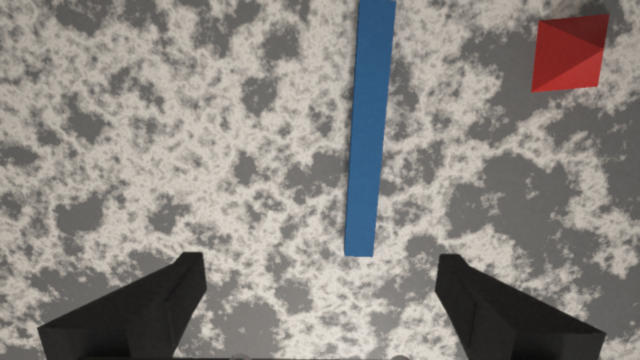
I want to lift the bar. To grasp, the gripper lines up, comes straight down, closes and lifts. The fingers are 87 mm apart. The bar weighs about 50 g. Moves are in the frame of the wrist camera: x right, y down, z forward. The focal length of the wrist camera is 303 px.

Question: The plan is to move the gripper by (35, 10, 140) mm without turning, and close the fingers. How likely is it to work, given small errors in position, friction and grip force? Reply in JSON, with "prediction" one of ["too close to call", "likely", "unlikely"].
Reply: {"prediction": "likely"}

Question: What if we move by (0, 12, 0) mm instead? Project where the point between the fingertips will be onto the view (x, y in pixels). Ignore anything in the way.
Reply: (320, 304)

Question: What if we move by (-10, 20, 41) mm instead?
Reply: (301, 286)

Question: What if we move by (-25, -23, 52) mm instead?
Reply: (275, 201)

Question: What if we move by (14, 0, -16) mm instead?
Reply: (362, 287)
